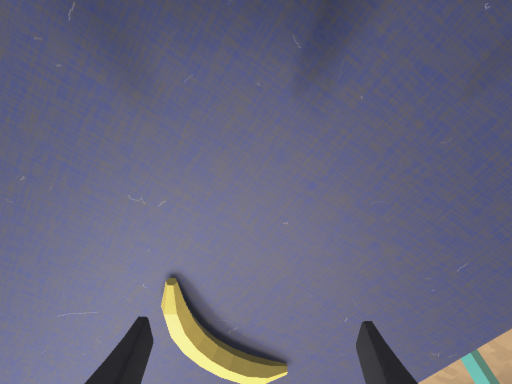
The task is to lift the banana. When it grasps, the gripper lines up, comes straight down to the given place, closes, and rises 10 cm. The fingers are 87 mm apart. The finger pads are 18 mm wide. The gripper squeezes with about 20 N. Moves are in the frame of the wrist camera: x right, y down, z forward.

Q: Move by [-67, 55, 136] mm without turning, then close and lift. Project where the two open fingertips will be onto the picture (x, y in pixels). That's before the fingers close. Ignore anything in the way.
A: [128, 321] and [228, 323]

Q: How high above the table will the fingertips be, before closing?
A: 7 mm

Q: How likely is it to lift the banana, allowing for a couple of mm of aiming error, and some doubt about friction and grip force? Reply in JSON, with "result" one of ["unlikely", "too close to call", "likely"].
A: {"result": "likely"}

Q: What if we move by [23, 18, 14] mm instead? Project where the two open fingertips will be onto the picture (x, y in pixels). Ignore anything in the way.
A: [211, 353] and [399, 356]

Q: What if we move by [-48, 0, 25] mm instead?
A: [72, 305] and [245, 309]

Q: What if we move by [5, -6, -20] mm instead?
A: [145, 339] and [393, 344]

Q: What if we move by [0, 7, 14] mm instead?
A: [161, 330] and [348, 334]

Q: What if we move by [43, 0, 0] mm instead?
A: [252, 328] and [460, 333]

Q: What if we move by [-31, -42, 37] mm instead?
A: [118, 220] and [278, 223]

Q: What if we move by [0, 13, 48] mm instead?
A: [180, 313] and [330, 316]
